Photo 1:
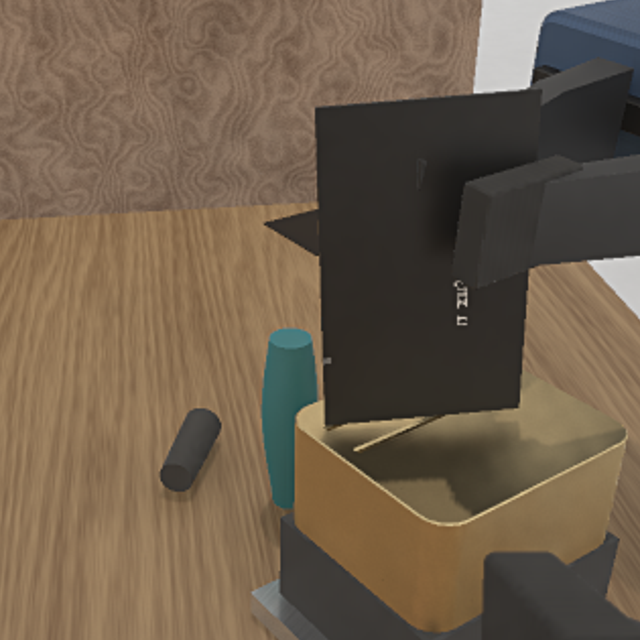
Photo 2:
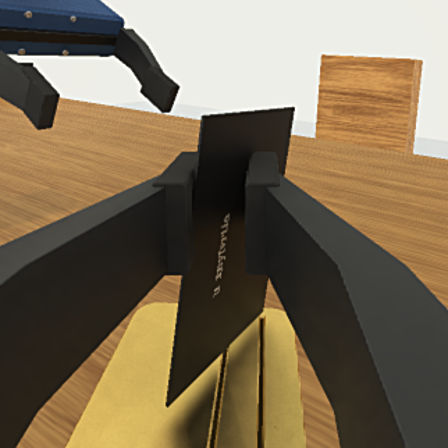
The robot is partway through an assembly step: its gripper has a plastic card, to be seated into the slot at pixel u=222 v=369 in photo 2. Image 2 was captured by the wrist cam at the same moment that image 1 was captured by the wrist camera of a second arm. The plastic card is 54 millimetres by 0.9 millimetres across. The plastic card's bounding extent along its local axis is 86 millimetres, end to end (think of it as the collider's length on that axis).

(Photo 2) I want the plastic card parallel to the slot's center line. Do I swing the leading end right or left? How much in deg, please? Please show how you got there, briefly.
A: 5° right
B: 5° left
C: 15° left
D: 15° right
Leading end at (222, 351)
50 mm back along its center line: (242, 216)
If it were straight, that would be at (229, 214)
The difference has a component of 13.2 px right
At about 3.01 px/mm, that's 13.2 / 3.01 = 4.4 mm
Its upper end leans asin(4.4 / 50) = 5° that way, so its leading end points left
Final answer: A

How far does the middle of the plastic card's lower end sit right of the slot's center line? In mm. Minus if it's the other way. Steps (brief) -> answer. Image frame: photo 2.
Leading end at (222, 351), slot at (222, 369)
Gap along the axis ≈ 2.5 mm
Pushed straight in, it lands at (222, 357)
Its miss has a component of 0.5 px left
Scale that way ≈ 2.92 px/mm
Offset = 0.5 / 2.92 = 0.2 mm
Final answer: -0.2

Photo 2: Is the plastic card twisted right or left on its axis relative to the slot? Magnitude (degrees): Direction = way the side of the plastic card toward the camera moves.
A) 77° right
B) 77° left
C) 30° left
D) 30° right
C

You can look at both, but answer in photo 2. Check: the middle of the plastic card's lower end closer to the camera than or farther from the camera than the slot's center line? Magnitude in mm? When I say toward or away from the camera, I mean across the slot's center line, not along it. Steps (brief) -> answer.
Photo 2: leading end at (222, 351), slot at (222, 369)
Photo 1: leading end at (421, 416), slot at (432, 417)
Let g be the gap along the axis, d the offset away from photo 2's camera, and s the offset to the right in photo 2
s ≈ -0.2 mm
In photo 2 it looks 5.2 mm out along the axis: 0.74 g + 0.67 d = 5.2
In photo 1 it looks 0.0 mm out along the axis: 0.84 g - 0.42 d + 0.34 s = 0.0
Solving: g = 2.6 mm, d = 4.9 mm
Final answer: Farther, 4.9 mm

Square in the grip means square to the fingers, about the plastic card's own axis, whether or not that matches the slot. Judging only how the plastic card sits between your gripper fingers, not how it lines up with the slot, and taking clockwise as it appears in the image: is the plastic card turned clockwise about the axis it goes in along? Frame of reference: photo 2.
Yes

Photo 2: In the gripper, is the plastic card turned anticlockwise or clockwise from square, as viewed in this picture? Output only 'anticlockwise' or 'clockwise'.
clockwise

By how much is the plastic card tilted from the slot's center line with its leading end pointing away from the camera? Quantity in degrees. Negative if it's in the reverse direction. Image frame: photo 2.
0

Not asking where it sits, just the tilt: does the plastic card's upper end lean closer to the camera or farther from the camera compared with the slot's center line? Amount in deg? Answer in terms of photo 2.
0°
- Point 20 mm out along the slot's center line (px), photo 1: (439, 355)
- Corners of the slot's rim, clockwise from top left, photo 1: (358, 448), (497, 388), (501, 390), (362, 450)
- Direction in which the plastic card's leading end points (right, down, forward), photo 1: [0.07, 0.87, 0.49]
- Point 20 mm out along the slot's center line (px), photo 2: (225, 314)
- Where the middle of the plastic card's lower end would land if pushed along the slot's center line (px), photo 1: (421, 424)
